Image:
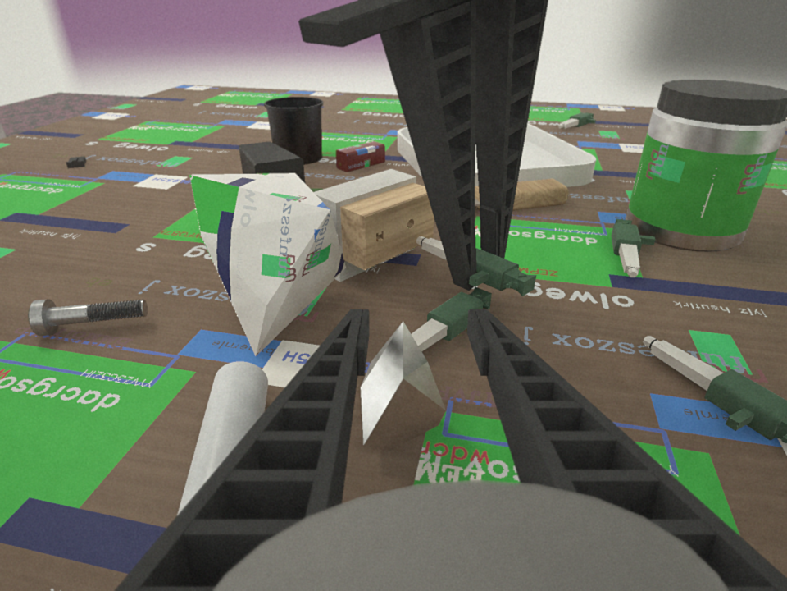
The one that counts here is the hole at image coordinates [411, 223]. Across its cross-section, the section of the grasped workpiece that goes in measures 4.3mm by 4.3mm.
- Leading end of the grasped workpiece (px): [418, 240]
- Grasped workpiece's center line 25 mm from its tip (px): [457, 256]
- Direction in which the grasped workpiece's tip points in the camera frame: [-0.71, -0.37, 0.60]
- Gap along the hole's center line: 3.9 mm
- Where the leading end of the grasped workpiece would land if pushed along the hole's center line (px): [413, 237]
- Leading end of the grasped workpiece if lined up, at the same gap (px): [416, 226]
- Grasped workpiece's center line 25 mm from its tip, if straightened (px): [457, 256]
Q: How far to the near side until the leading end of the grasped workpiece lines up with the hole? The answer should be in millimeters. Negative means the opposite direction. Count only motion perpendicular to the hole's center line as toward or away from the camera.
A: 5.7
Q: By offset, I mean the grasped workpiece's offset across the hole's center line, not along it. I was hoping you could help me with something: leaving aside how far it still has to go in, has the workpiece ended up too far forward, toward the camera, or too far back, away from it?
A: back
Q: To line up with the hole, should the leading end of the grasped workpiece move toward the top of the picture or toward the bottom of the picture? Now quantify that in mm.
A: 6.0 mm up
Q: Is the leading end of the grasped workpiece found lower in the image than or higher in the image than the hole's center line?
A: Lower
